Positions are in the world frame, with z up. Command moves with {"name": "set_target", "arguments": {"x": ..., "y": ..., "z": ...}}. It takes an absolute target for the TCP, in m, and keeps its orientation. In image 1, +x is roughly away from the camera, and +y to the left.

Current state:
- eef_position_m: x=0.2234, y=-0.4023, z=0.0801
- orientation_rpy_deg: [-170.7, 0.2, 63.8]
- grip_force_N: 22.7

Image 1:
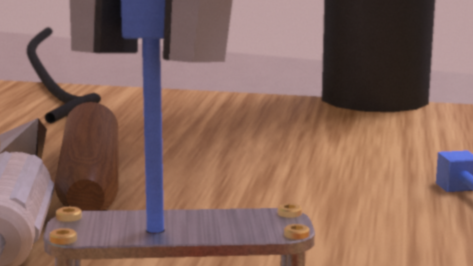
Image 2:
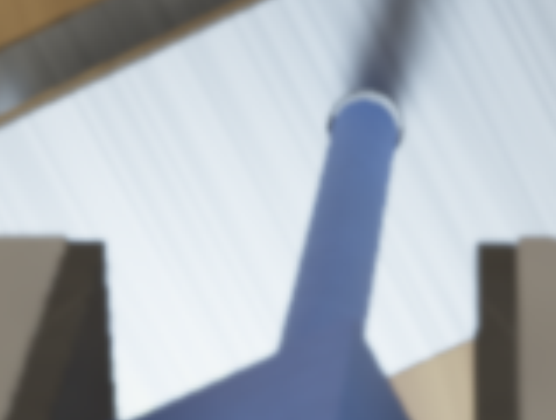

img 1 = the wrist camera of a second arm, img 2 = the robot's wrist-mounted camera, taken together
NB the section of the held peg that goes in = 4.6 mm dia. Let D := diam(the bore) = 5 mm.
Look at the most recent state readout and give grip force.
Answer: 22.7 N
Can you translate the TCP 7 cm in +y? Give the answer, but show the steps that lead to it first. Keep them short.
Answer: Now at x=0.2234, y=-0.4023, z=0.0801
Move by x=0.0000, y=0.0700, z=0.0000
x: 0.2234 + 0.0000 = 0.2234
y: -0.4023 + 0.0700 = -0.3323
z: 0.0801 + 0.0000 = 0.0801
Answer: {"name": "set_target", "arguments": {"x": 0.2234, "y": -0.3323, "z": 0.0801}}
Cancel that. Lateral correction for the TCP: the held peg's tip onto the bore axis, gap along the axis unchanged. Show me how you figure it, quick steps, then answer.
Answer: Now at x=0.2234, y=-0.4023, z=0.0801
Move by x=-0.0001, y=0.0000, z=0.0000
x: 0.2234 - 0.0001 = 0.2233
y: -0.4023 + 0.0000 = -0.4023
z: 0.0801 + 0.0000 = 0.0801
Answer: {"name": "set_target", "arguments": {"x": 0.2233, "y": -0.4023, "z": 0.0801}}
